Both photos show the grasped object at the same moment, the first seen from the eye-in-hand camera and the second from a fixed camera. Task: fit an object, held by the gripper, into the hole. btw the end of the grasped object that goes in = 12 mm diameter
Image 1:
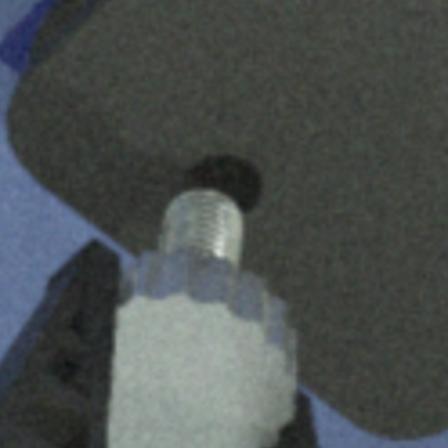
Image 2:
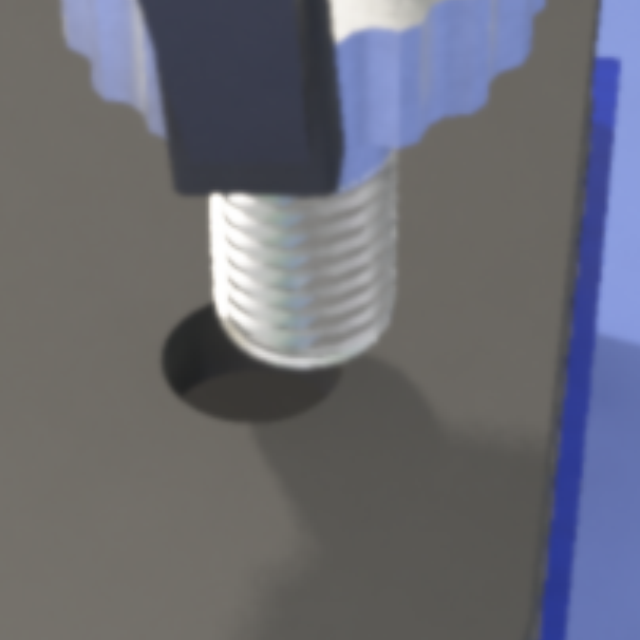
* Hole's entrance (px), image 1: (223, 187)
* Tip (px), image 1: (204, 220)
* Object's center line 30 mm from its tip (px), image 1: (183, 348)
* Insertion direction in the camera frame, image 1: [0.04, -0.50, 0.86]
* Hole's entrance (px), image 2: (252, 358)
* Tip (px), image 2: (305, 306)
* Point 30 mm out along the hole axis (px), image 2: (247, 10)
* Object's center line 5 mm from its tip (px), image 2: (304, 255)
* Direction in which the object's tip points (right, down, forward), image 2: [0.10, 0.64, 0.76]
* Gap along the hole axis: 5.6 mm
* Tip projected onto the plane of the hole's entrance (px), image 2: (305, 366)
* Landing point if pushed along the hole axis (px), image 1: (205, 199)
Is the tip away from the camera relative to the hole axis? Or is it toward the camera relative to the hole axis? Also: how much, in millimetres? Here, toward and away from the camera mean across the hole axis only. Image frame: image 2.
Toward, 0.9 mm
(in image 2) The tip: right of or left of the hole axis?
Right
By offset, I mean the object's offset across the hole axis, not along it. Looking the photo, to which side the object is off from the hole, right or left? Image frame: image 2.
Right
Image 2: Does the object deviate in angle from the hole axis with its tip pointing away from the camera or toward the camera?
Away
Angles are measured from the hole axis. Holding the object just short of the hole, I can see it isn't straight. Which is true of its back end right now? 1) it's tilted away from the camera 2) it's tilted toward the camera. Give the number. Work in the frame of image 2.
2
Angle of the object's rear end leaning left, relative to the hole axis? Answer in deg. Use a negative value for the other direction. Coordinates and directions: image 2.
1
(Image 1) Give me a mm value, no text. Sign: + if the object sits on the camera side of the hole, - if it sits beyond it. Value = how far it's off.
-2.4
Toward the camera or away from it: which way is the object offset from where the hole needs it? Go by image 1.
Away
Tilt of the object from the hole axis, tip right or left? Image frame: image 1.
Right
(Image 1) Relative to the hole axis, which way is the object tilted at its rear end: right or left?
Left
